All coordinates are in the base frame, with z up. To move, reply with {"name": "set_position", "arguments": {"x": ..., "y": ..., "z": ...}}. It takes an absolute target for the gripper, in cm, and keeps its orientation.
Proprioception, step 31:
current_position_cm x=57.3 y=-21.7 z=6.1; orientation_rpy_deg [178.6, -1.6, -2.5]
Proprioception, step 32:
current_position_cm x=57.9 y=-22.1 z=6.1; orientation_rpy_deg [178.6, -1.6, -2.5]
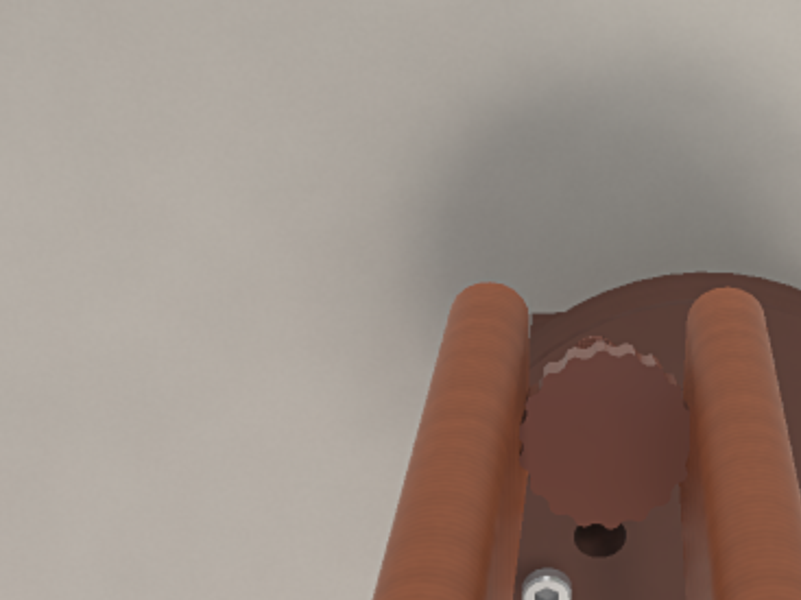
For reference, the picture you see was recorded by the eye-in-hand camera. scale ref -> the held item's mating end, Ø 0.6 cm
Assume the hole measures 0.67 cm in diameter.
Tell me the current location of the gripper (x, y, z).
x=57.9 y=-22.1 z=6.1
